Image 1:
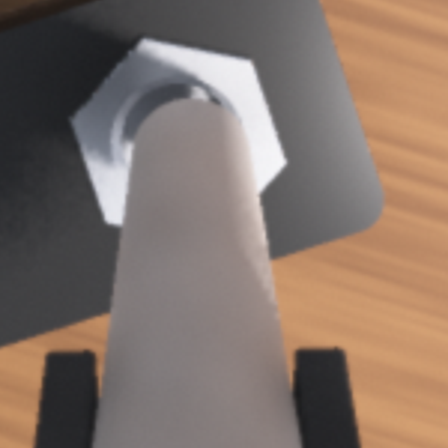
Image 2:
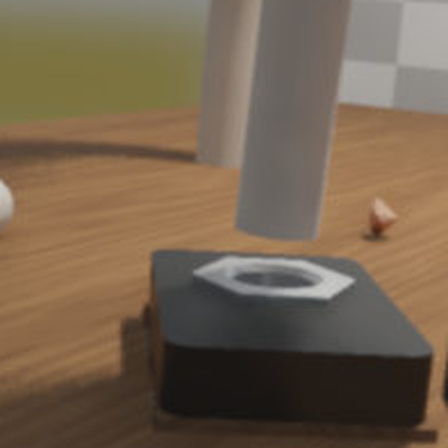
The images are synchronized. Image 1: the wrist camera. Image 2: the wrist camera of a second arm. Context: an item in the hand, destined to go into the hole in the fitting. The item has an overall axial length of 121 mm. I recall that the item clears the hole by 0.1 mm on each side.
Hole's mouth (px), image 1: (178, 142)
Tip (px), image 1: (191, 156)
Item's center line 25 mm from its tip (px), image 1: (192, 208)
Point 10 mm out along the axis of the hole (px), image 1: (177, 158)
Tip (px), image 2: (275, 231)
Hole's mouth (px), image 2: (273, 275)
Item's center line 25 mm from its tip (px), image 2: (287, 141)
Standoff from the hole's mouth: 12.0 mm
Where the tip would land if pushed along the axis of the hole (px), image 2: (272, 272)
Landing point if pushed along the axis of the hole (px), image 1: (191, 138)
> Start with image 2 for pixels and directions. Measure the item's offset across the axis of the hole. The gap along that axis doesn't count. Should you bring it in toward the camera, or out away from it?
In toward the camera
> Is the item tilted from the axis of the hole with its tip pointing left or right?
Left
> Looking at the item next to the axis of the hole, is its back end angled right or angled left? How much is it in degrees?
3° right
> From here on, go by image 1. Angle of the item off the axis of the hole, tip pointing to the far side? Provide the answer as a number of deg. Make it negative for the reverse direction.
-2
